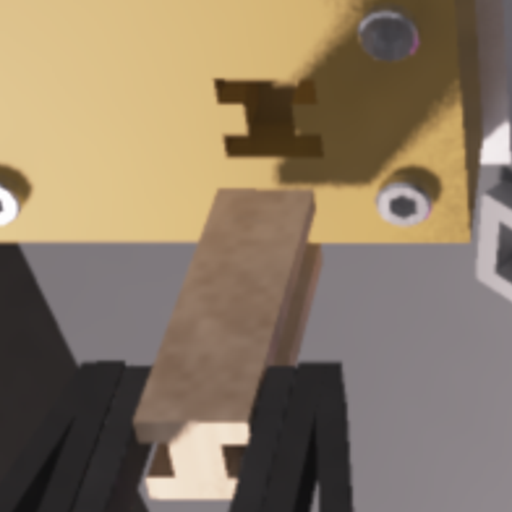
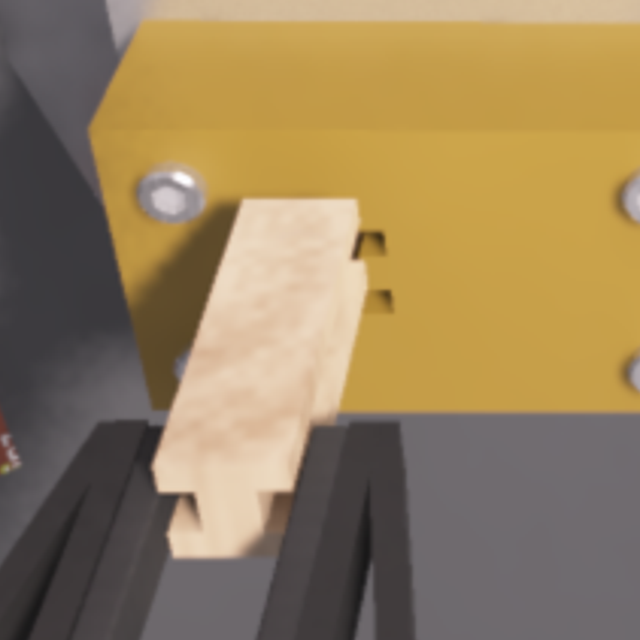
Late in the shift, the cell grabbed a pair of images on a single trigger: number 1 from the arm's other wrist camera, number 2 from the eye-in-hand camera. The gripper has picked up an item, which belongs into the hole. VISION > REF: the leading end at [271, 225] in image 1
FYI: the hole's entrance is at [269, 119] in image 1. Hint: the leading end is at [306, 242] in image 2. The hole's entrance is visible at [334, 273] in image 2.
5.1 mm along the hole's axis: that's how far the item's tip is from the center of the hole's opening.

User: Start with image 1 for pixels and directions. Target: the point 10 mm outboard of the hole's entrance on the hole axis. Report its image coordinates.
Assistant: [245, 194]
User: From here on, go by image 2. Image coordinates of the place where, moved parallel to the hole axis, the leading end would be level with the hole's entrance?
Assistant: [319, 198]
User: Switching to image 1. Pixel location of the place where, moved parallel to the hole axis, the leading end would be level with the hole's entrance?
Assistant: [282, 186]
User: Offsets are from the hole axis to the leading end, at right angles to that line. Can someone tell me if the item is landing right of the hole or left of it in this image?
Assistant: It's landing right of it.
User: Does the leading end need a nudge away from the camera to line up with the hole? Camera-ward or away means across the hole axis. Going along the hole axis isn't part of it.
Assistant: no
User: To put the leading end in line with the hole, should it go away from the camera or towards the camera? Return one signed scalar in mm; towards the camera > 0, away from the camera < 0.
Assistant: 7
